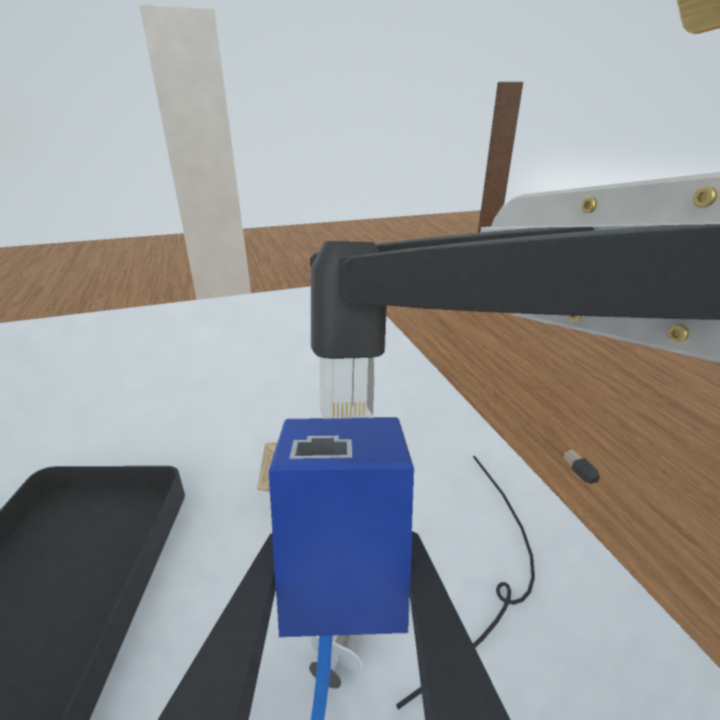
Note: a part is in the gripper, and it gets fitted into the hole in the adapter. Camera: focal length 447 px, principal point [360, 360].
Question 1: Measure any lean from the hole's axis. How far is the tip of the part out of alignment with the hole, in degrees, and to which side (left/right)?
2 degrees, left
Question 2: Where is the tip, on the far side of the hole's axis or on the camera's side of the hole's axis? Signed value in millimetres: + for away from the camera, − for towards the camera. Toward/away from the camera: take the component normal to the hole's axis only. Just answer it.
-0.7
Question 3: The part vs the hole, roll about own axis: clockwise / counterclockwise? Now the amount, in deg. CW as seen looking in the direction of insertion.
counterclockwise, 11°
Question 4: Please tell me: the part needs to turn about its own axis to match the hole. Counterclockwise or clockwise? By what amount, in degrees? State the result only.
clockwise, 11°
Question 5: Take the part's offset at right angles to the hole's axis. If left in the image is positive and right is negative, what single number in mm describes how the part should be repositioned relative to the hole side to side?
+5.9 mm
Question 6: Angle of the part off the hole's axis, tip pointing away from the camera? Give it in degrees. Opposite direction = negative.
-2
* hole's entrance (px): [321, 448]
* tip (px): [345, 413]
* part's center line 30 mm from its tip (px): [348, 284]
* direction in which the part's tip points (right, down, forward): [-0.02, 0.97, 0.24]
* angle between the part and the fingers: 88°
